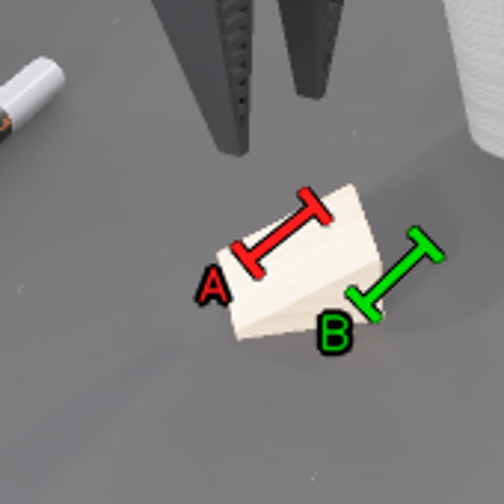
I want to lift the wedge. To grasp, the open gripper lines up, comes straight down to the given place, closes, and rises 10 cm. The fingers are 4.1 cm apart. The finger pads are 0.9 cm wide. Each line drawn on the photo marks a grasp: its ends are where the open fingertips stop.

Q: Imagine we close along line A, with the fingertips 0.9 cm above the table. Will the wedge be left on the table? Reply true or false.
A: true
